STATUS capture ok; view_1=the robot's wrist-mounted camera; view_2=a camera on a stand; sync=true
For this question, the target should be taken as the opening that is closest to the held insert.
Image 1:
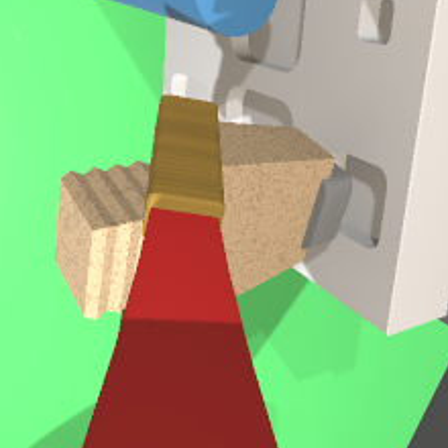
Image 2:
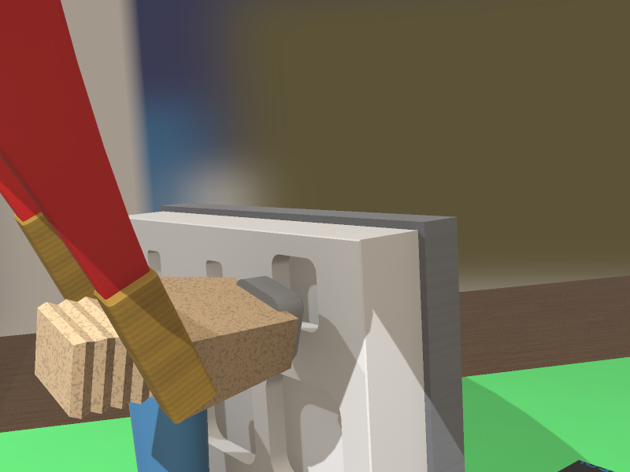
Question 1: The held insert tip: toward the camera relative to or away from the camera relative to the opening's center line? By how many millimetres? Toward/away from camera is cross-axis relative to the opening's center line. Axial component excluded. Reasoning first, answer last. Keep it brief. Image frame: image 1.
Image 1: tip at (319, 190), opening at (352, 198)
Image 2: tip at (279, 317), opening at (294, 292)
Let g be the gap along the axis, d the offset away from image 1's camera, and s the offset downward in image 1
s ≈ -3.5 mm
In image 1 it looks 8.4 mm out along the axis: 0.74 g + 0.67 d + 0.01 s = 8.4
In image 2 it looks 6.6 mm across the axis (down is positive): 0.98 d - 0.21 s = 6.6
Solving: g = 6.0 mm, d = 6.0 mm
So: away, 6.0 mm
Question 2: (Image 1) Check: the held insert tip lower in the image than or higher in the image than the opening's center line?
higher
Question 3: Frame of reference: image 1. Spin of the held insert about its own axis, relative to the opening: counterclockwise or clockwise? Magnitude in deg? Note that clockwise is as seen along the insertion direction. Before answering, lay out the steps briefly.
Across its tip, its midline runs from (310, 220) to (329, 158)
Matched to the opening, that would run from (316, 225) to (322, 154)
So it's rolled about 15° clockwise
So: clockwise, 15°
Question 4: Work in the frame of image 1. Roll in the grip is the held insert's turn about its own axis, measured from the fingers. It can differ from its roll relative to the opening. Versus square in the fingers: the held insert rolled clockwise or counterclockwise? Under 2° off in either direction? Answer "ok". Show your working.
Across its tip, its midline runs from (310, 220) to (329, 158)
Square in the fingers, that would run from (310, 220) to (329, 158)
So it's rolled about 0°
So: ok
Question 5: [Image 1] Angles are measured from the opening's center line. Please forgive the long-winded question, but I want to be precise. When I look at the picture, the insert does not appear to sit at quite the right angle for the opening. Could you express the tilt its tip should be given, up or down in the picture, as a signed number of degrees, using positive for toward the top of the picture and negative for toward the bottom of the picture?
-3°
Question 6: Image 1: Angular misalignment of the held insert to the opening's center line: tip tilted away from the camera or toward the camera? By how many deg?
away, 1°
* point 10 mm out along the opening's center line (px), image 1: (324, 203)
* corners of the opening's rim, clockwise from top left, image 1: (329, 146), (389, 171), (377, 254), (320, 221)
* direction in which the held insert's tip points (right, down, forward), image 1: [0.83, -0.11, 0.54]
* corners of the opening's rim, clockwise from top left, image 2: (270, 253), (315, 259), (319, 334), (275, 322)
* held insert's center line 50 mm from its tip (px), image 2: (132, 345)
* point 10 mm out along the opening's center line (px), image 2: (268, 298)
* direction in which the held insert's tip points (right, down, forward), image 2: [0.76, -0.08, 0.64]
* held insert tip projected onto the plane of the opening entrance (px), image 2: (294, 313)
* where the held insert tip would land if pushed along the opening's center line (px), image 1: (335, 188)
